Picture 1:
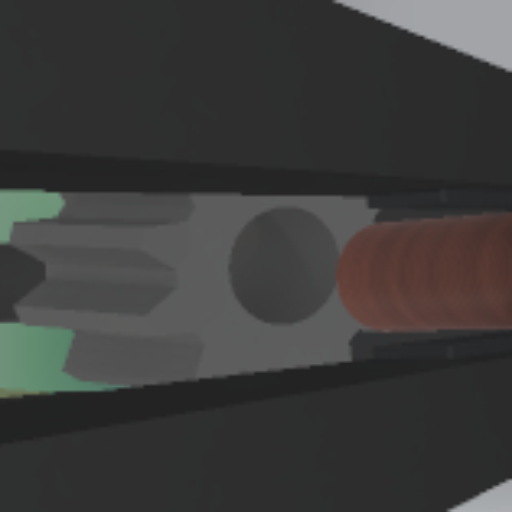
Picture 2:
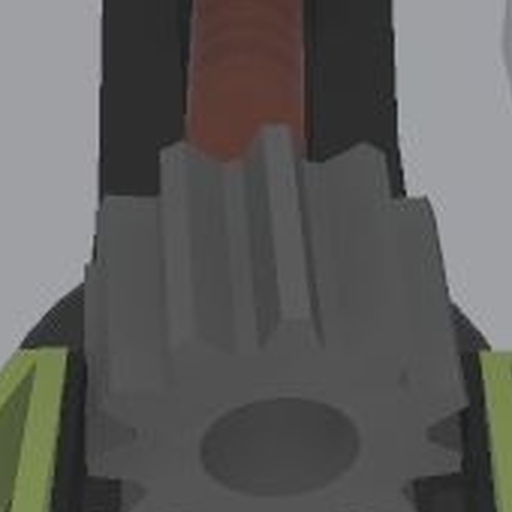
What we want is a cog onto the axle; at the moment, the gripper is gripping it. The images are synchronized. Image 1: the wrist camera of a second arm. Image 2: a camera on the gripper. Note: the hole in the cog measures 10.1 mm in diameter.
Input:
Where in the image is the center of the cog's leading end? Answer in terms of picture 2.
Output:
(261, 256)
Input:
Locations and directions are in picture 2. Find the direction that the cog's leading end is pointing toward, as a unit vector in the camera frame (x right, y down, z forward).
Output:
[-0.07, -0.76, 0.65]
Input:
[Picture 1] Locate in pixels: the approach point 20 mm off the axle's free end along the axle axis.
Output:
(241, 284)
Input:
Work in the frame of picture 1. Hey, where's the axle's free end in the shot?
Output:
(388, 276)
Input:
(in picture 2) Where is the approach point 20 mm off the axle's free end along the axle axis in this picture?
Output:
(240, 322)
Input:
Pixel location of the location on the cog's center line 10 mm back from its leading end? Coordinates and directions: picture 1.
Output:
(208, 261)
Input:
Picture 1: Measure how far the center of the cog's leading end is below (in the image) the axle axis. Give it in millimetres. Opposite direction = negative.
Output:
-1.4
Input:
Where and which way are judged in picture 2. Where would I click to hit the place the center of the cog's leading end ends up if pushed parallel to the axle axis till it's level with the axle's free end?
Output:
(263, 136)
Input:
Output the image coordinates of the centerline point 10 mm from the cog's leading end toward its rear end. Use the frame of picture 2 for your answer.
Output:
(272, 367)
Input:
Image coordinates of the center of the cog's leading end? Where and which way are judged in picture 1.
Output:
(286, 265)
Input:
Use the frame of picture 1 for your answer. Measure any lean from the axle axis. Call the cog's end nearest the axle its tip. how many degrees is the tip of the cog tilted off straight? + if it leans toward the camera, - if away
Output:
-4.8°
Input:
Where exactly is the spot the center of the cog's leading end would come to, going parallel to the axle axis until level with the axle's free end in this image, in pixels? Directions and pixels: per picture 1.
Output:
(387, 259)
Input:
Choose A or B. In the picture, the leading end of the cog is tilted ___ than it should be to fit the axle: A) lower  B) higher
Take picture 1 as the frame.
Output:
A
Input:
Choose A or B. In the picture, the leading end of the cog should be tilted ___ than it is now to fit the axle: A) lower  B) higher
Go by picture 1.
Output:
B
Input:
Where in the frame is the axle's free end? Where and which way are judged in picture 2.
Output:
(244, 135)
